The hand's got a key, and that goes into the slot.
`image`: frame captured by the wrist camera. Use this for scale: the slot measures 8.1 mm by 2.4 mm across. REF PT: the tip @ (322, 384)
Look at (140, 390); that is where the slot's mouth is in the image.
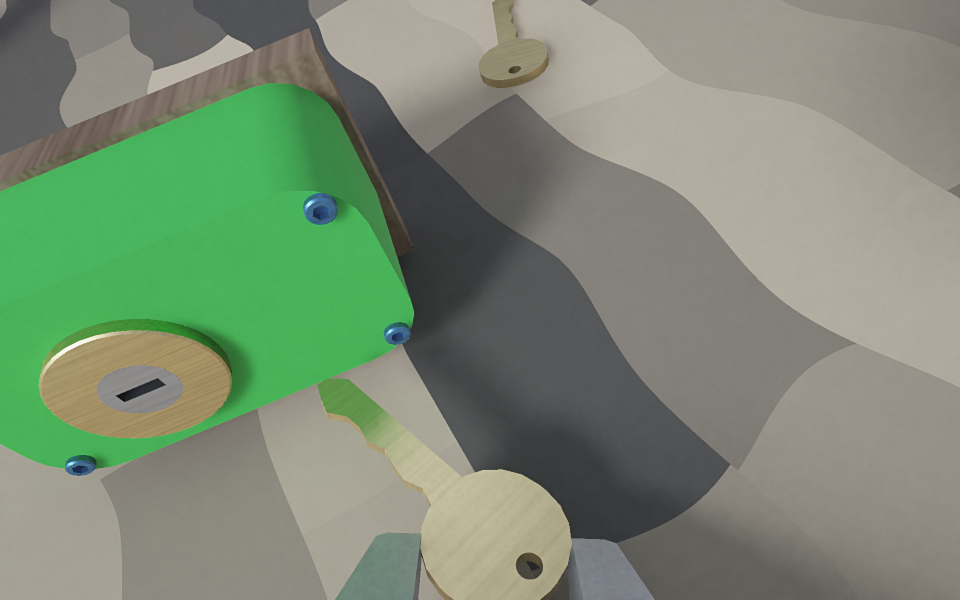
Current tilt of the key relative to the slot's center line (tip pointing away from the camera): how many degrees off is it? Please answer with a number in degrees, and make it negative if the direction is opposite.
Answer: 11
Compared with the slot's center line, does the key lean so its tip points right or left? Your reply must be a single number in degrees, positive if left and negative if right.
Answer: 28
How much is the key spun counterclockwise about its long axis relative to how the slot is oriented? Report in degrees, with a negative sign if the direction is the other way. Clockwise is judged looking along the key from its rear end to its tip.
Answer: -17
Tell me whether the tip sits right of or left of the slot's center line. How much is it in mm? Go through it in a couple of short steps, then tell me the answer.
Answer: Tip at (322, 384), slot at (140, 390)
Gap along the axis ≈ 4.9 mm
Pushed straight in, it lands at (319, 364)
Its miss has a component of 179.5 px right
Scale that way ≈ 5.8 px/mm
Offset = 179.5 / 5.8 = 30.9 mm
So: right, 30.9 mm
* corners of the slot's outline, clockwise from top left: (115, 395), (157, 377), (166, 384), (124, 402)
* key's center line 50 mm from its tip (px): (524, 566)
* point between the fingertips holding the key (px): (495, 547)
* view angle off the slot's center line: 51°
